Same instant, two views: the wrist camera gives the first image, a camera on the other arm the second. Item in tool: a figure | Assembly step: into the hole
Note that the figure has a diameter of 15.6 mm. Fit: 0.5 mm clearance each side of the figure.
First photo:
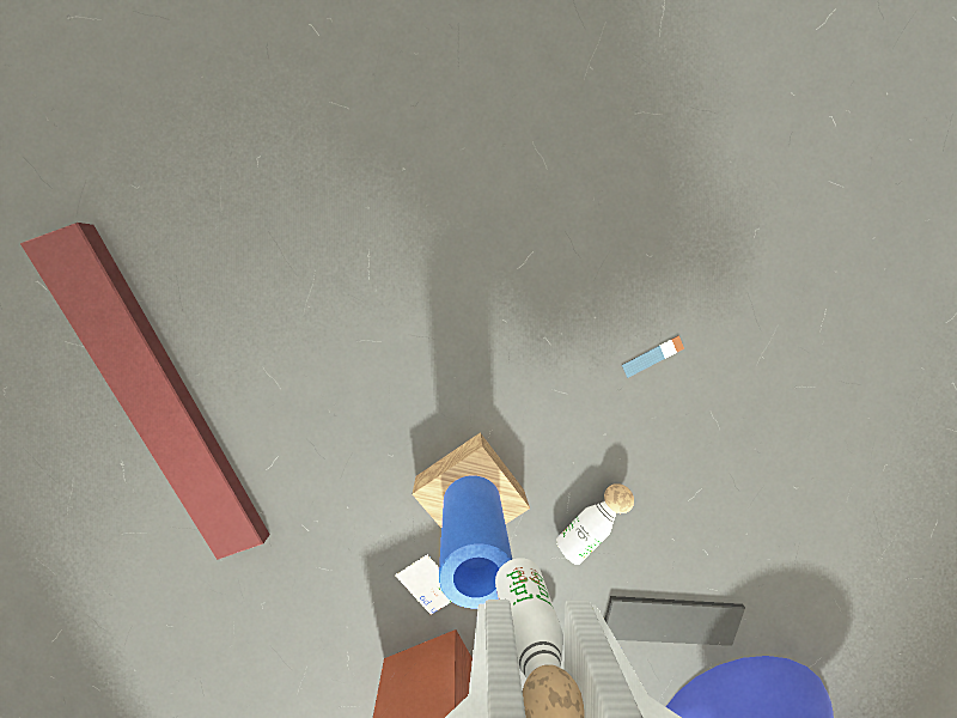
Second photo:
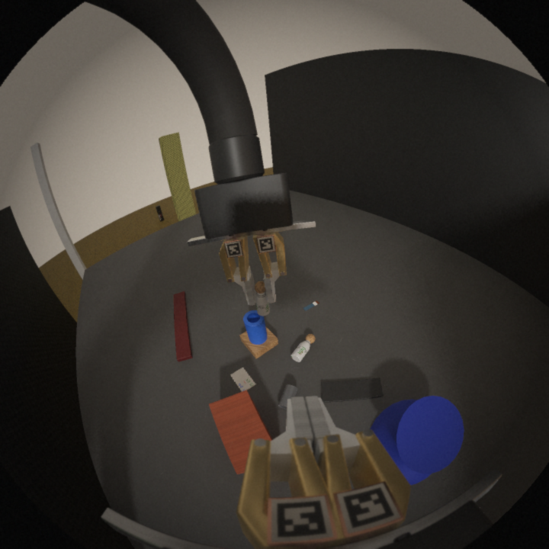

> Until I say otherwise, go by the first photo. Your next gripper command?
Swing the figure's tail end 2° to the left and 5° away from the viewer, pivoting on its leading end. Move the figure 13.8 mm to the left and 2.3 mm away from the viewer. Then slide it straight in.
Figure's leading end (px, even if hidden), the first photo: (518, 578)
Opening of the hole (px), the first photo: (477, 577)
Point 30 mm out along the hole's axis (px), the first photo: (483, 670)
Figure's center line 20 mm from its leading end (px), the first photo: (532, 632)
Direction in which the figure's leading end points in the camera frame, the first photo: [-0.09, -0.13, 0.99]
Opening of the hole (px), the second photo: (253, 317)
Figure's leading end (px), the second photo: (263, 311)
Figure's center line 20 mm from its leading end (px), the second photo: (262, 299)
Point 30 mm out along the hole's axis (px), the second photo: (249, 301)
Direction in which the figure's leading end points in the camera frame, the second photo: [0.05, 0.84, 0.55]
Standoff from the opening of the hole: 5.3 mm
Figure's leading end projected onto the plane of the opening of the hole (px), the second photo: (263, 314)
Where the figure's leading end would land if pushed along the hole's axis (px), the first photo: (515, 566)
